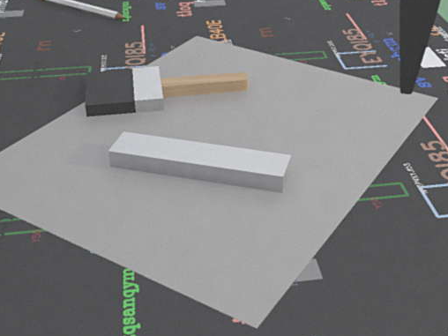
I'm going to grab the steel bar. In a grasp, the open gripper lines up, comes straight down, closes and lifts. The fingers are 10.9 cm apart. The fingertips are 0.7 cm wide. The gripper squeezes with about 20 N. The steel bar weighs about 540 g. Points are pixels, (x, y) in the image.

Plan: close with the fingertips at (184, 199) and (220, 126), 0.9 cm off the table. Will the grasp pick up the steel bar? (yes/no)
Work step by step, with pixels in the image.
Way in: clear.
The fingers overlap it by 0.6 cm from their tips.
Width at the pads: 3.0 cm
Once gripped, the pads press on it head-on.
Weight: about 540 g
Center of mass: (199, 161), 0.4 cm horizontally from the middle of where it's gripped
The pads can hold that.
Answer: yes
